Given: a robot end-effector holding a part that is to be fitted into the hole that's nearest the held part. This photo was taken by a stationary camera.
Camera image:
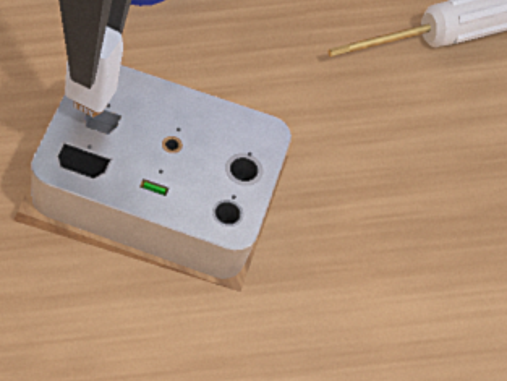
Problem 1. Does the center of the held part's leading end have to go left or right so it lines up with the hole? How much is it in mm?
6.2 mm right

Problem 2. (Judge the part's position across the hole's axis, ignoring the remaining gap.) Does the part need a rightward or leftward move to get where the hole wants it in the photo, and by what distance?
Rightward, 6.2 mm

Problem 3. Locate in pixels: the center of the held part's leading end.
(89, 103)

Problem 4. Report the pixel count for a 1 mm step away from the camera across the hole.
1.8

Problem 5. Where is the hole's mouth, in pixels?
(101, 120)

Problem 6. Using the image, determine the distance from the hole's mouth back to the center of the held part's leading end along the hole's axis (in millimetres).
8.3

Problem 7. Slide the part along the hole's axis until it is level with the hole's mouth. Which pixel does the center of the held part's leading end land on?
(88, 115)

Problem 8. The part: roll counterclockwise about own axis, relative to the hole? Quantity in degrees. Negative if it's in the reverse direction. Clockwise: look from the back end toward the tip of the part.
-7.7

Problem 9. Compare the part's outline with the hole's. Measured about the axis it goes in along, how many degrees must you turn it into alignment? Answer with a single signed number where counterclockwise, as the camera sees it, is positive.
+7.7 degrees

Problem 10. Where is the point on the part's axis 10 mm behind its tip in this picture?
(90, 89)

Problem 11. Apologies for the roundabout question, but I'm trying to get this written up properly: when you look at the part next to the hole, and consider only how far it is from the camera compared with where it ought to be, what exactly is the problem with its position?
It's too far from the camera

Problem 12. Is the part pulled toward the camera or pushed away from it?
pushed
